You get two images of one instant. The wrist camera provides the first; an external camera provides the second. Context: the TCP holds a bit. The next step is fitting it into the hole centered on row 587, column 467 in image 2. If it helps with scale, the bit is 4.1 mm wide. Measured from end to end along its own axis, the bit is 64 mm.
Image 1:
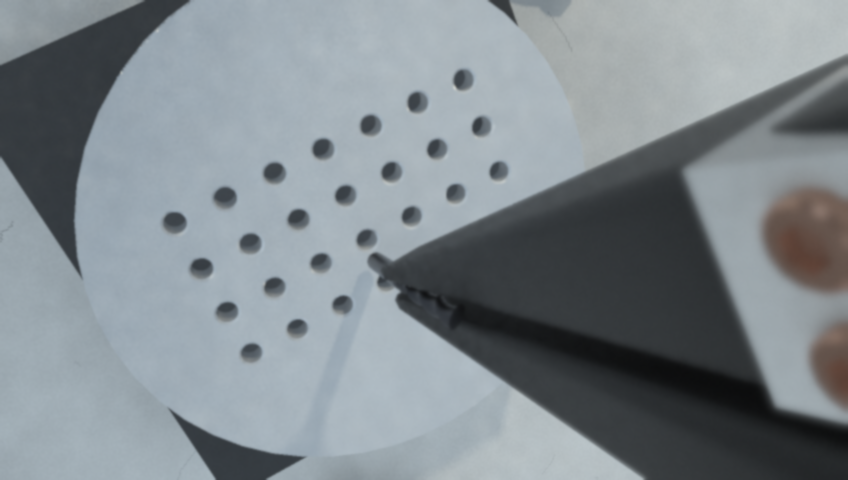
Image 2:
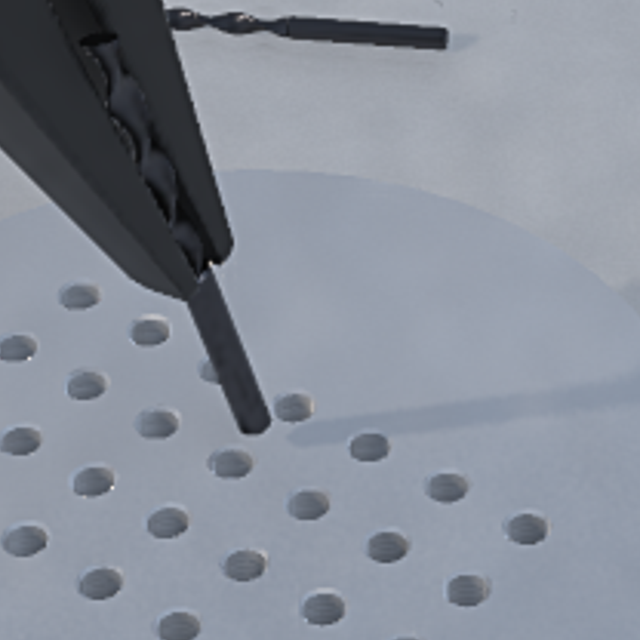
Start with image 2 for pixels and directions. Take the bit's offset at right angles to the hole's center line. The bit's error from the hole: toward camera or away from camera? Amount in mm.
Away from camera, 25.5 mm.
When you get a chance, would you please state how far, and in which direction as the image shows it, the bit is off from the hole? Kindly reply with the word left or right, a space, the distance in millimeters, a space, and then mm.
left 22.3 mm
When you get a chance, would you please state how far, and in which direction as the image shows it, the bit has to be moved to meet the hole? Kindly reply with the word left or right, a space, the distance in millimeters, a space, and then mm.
right 22.3 mm
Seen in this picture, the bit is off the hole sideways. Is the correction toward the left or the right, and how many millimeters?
Toward the right, 22.3 mm
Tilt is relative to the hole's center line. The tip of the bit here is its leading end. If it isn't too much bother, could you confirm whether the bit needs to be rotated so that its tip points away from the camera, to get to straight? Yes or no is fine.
No
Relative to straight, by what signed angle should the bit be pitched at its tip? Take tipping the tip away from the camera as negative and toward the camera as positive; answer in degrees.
+7.6°
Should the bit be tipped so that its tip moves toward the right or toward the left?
Its tip should move toward the left.
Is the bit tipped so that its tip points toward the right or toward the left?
Its tip points toward the right.
